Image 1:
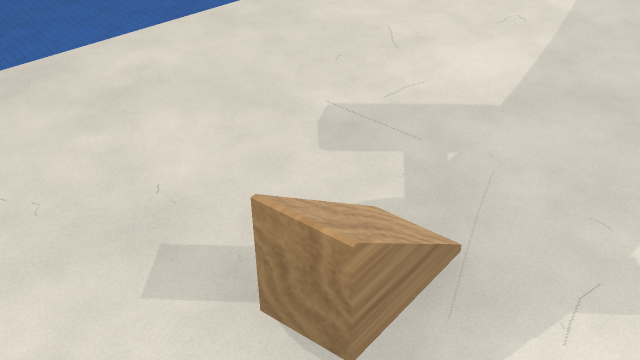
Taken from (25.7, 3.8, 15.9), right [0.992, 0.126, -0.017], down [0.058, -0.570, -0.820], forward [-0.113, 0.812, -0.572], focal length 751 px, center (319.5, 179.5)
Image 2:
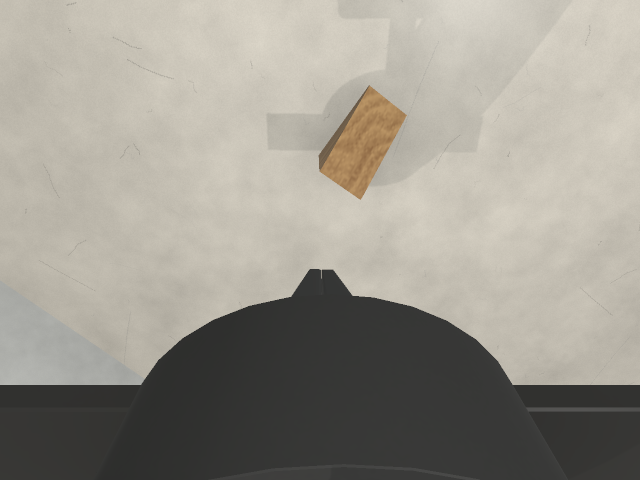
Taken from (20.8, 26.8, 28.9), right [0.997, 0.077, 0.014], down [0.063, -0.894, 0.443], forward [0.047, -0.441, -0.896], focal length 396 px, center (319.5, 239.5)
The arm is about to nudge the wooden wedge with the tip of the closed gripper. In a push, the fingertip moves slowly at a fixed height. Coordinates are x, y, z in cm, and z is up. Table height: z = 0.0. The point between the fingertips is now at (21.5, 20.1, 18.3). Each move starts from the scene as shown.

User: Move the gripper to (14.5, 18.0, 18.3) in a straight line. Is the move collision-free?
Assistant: Yes.

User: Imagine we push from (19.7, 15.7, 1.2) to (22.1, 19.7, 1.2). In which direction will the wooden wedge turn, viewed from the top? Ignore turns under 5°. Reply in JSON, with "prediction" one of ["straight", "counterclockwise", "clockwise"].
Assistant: {"prediction": "clockwise"}

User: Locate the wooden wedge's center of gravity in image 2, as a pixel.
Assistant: (356, 149)

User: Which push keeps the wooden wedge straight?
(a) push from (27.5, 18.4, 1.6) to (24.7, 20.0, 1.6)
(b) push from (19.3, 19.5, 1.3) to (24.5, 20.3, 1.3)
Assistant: (a)

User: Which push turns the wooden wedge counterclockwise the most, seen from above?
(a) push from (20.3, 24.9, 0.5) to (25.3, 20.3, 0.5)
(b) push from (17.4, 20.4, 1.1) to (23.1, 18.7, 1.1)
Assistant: (b)

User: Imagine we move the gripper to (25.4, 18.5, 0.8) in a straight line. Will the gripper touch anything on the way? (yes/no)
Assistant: yes

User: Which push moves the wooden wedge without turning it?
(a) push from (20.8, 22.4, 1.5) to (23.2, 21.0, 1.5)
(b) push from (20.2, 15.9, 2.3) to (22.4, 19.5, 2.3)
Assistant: (a)

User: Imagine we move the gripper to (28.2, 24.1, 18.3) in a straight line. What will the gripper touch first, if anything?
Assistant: Nothing

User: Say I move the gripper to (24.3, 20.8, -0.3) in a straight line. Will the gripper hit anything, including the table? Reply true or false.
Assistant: true
